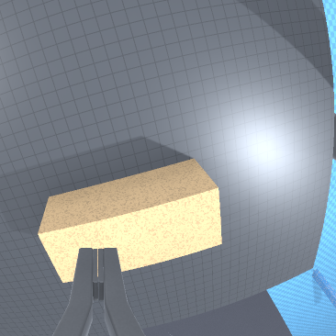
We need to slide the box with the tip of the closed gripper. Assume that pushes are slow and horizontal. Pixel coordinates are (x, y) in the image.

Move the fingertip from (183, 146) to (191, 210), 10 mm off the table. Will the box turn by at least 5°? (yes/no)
yes

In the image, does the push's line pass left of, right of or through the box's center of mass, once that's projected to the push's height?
Right of it

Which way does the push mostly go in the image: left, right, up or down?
down
